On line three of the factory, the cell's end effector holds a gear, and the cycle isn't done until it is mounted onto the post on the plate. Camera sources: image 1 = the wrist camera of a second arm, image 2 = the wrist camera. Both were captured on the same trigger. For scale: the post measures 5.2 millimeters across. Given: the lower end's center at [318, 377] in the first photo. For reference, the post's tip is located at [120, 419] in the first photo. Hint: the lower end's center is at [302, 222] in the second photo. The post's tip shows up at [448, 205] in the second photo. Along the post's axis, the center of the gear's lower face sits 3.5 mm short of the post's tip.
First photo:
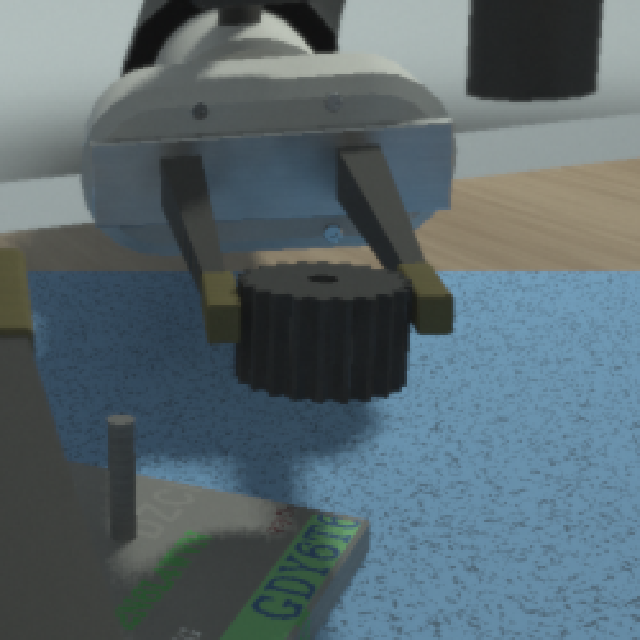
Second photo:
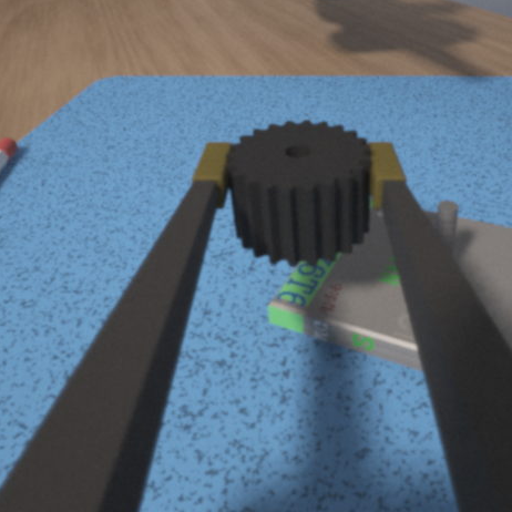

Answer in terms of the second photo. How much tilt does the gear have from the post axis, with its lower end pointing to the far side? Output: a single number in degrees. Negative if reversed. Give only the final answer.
+3

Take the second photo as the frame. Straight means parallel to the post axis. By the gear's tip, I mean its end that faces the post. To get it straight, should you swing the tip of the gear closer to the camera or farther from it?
closer

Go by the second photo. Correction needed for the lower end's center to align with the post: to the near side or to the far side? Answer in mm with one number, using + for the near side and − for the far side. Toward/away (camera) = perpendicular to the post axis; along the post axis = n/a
-17.6

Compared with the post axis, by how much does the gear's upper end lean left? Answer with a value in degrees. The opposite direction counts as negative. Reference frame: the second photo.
+1
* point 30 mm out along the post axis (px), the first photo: [116, 266]
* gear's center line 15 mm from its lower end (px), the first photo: [322, 301]
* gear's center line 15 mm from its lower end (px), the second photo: [299, 168]
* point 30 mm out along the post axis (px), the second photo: [461, 96]
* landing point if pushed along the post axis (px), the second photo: [302, 235]
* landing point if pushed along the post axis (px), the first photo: [318, 394]

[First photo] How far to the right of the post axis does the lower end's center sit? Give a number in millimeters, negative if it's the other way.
+37.1

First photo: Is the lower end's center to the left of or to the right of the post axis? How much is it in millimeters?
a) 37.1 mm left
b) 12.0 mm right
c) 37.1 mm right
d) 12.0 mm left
c
